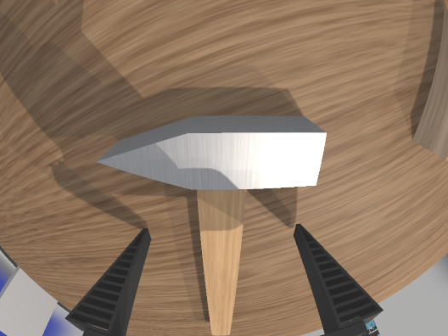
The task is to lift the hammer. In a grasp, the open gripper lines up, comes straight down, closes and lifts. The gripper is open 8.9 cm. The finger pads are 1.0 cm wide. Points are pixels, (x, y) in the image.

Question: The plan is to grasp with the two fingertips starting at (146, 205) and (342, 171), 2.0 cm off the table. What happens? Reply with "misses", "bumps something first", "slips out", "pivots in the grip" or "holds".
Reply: slips out
